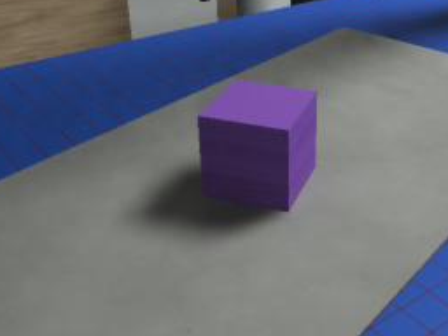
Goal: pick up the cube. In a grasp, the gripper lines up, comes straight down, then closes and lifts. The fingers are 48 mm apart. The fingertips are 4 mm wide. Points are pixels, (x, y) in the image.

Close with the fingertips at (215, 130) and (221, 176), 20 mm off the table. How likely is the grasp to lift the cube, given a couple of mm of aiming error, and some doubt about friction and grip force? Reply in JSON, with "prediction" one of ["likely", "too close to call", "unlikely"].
{"prediction": "unlikely"}
